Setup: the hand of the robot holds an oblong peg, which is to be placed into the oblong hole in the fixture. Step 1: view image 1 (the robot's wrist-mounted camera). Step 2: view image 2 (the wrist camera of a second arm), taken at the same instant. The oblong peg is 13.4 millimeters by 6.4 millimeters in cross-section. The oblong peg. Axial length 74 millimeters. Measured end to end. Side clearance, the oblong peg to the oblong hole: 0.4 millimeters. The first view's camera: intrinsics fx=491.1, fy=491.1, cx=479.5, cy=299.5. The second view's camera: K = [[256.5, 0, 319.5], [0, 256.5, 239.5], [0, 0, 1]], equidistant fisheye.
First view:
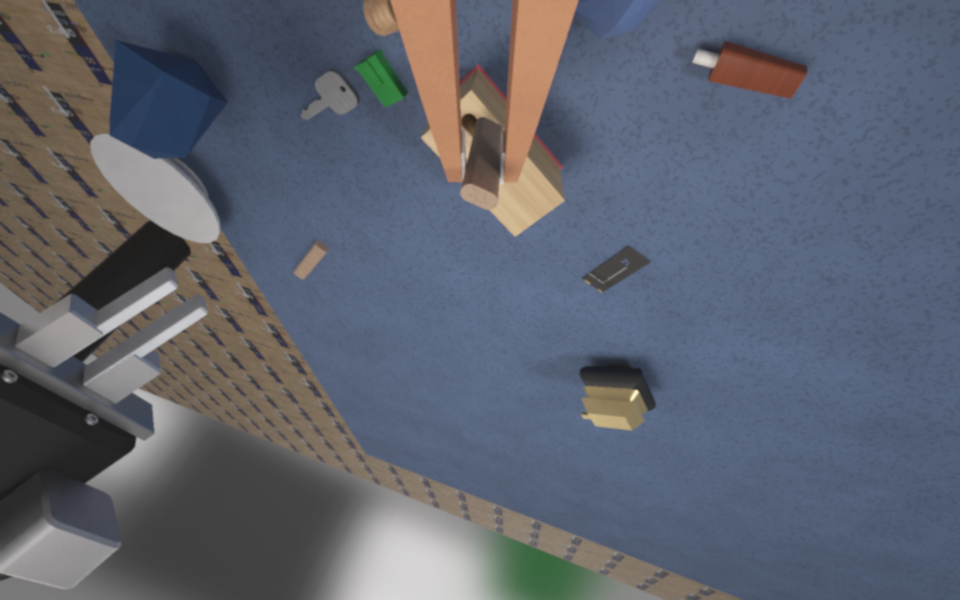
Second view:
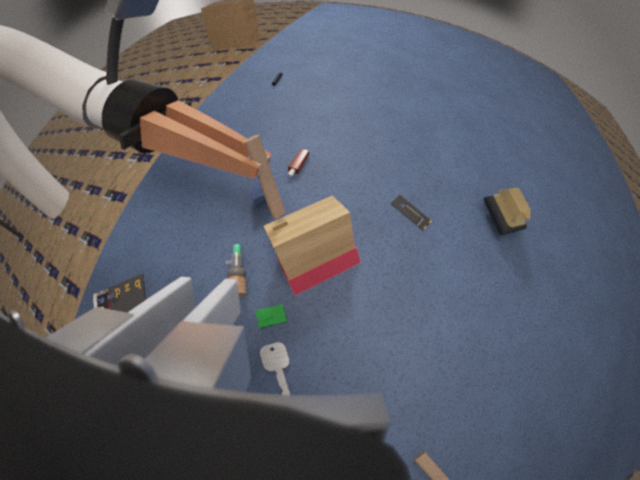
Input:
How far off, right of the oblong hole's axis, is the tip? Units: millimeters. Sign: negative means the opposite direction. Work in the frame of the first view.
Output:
+7.0

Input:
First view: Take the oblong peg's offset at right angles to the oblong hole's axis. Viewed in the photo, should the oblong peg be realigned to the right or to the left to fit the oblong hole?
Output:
Left

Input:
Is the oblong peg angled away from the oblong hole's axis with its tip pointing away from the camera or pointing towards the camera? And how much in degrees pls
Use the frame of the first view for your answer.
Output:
0°

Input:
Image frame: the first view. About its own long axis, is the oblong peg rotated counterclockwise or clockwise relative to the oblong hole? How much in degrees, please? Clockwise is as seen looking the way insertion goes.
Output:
23° counterclockwise

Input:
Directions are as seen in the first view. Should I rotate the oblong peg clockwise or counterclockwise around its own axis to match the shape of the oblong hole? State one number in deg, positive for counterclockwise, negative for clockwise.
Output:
-23

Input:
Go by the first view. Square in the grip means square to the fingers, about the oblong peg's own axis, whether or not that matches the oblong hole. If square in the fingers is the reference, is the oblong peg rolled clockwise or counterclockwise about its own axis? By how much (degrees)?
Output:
24° clockwise

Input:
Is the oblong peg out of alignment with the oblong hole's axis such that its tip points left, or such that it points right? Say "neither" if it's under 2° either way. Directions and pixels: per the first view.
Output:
neither

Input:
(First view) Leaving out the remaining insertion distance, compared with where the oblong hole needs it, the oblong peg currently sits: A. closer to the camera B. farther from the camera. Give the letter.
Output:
A
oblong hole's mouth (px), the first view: (474, 127)
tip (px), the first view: (489, 127)
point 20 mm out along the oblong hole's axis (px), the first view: (470, 141)
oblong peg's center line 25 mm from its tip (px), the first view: (486, 146)
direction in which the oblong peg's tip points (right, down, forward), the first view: [0.06, -0.60, 0.80]
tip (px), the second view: (278, 214)
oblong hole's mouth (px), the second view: (280, 225)
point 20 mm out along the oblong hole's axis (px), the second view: (273, 208)
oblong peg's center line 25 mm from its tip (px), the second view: (270, 191)
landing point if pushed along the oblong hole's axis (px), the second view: (281, 220)
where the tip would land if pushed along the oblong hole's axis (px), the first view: (490, 122)

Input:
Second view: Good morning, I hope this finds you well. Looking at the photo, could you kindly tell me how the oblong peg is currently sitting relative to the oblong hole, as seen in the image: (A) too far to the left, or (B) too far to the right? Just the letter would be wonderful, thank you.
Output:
B

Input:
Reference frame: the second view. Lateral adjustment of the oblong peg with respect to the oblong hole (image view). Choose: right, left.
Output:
Left
